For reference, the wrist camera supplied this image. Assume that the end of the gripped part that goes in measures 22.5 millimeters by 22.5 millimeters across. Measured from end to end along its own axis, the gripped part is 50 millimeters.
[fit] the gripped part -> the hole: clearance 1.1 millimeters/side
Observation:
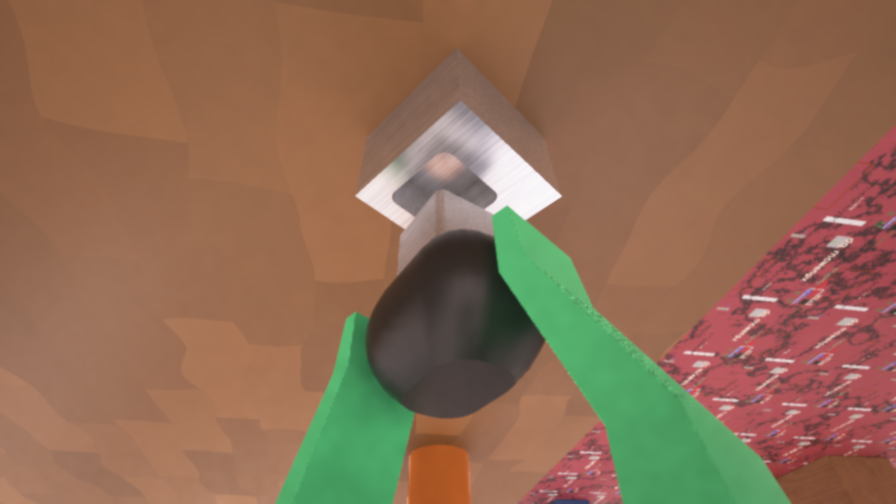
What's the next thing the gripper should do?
Twist the gripped part 12° clockwise, as seen from its back end. Move the gripped part 1.6 mm to the left and 0.8 mm toward the viewer. Then slide it straight in.

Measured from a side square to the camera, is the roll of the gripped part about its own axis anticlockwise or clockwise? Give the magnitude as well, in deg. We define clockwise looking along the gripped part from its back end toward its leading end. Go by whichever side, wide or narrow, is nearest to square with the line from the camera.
35° clockwise

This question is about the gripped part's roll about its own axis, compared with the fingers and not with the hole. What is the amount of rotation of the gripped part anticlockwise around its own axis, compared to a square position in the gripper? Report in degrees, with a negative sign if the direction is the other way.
12

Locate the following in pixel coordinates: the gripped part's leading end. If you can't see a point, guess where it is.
(451, 227)

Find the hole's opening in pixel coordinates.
(444, 197)

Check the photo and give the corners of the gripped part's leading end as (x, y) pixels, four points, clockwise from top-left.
(439, 186), (503, 219), (460, 262), (399, 236)

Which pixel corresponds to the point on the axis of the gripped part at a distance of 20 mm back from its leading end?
(452, 281)

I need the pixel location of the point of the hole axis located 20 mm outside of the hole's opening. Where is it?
(445, 244)

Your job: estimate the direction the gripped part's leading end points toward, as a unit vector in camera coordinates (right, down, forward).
[-0.02, -0.72, 0.69]

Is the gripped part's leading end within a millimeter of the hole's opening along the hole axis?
No

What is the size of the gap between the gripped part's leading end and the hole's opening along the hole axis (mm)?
12.6

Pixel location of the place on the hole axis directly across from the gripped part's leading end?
(445, 226)

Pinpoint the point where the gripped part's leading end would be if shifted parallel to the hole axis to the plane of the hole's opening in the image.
(450, 199)
